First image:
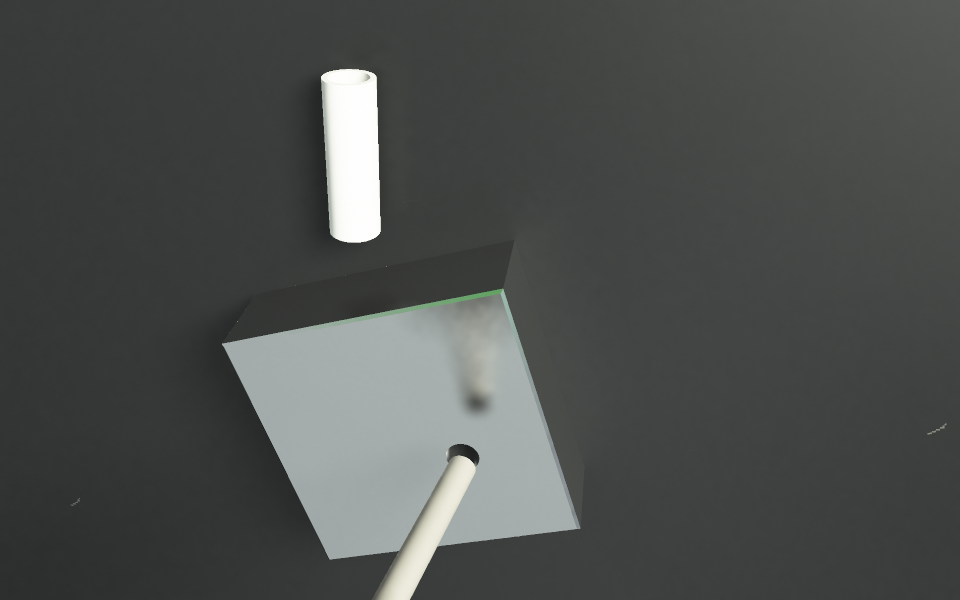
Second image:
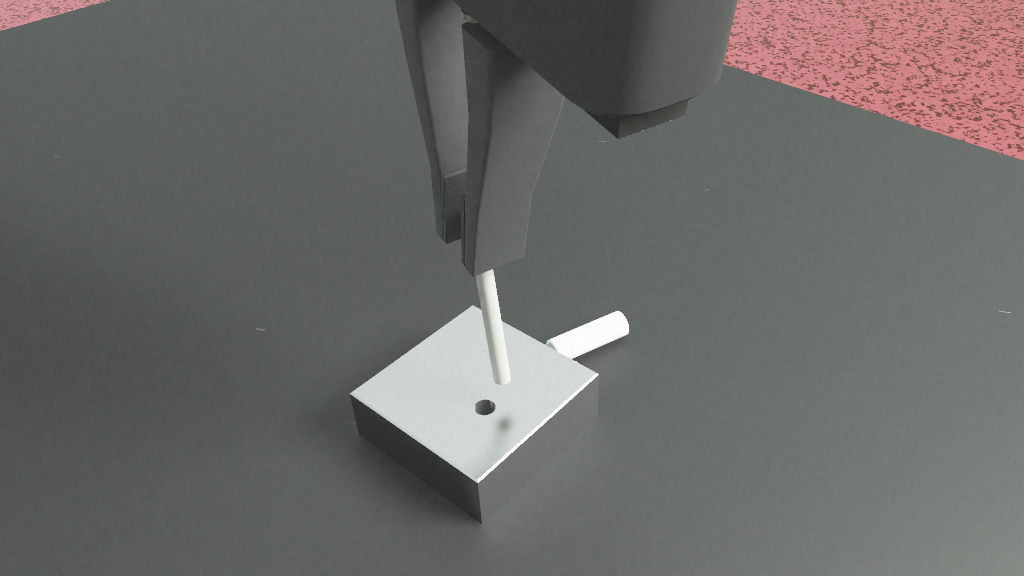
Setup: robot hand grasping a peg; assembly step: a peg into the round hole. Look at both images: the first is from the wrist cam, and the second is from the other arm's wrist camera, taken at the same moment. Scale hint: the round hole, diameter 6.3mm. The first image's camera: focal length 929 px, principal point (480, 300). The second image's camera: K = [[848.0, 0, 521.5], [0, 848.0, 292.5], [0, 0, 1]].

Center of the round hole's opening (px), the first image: (462, 457)
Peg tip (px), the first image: (462, 467)
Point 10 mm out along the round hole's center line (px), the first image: (453, 493)
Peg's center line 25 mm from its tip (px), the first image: (407, 569)
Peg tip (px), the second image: (502, 379)
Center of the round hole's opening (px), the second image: (484, 407)
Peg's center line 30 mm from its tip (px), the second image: (487, 289)
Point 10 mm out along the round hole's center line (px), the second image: (482, 382)
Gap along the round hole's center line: 9 mm
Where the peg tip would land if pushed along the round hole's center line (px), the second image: (503, 402)
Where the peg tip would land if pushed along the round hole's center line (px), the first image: (470, 433)

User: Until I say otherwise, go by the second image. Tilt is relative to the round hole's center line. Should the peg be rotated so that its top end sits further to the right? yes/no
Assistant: yes

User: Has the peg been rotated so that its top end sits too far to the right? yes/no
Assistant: no

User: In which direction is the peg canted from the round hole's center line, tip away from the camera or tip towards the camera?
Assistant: Towards

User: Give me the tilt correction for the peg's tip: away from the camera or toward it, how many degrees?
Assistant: Away from the camera, 10°

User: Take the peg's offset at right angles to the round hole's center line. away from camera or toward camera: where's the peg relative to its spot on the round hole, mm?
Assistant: away from camera, 1 mm
